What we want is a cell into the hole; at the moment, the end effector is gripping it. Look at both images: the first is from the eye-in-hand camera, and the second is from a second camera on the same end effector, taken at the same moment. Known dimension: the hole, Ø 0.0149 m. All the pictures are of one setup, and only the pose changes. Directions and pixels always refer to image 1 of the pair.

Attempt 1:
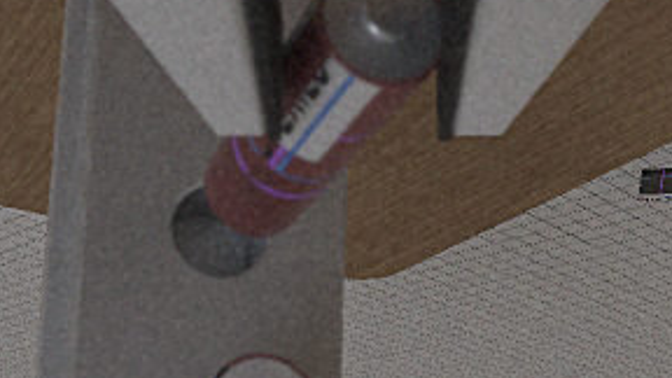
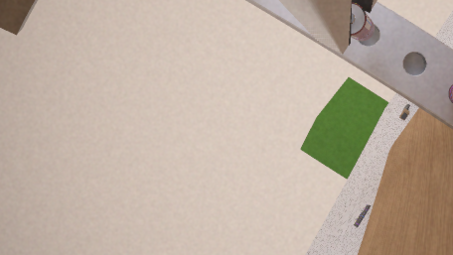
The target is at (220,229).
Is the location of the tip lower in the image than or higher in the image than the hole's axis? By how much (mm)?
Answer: lower, 2 mm
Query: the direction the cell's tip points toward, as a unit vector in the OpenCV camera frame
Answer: [-0.34, 0.18, 0.92]

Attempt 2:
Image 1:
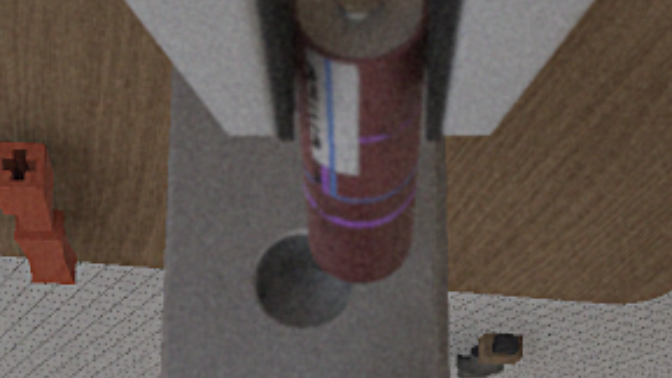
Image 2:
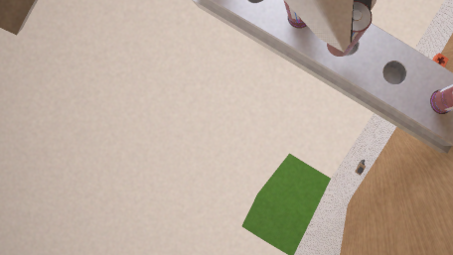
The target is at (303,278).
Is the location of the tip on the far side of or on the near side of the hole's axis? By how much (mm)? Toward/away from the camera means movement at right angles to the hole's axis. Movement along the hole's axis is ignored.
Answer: near side, 2 mm
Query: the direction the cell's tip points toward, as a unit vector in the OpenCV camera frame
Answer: [0.00, 0.35, 0.94]

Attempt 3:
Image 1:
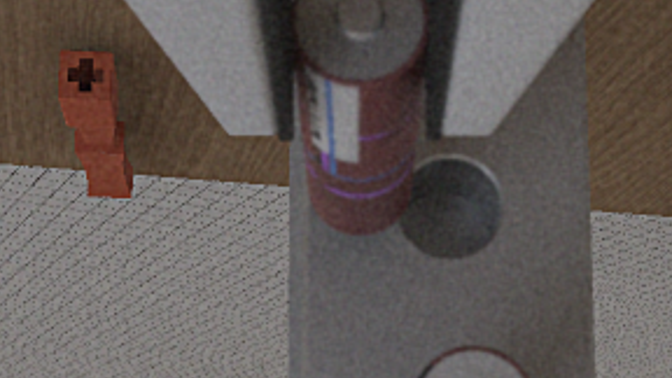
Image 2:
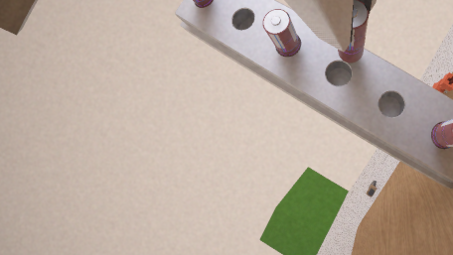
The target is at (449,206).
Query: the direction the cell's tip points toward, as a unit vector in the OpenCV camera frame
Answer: [0.00, 0.17, 0.99]
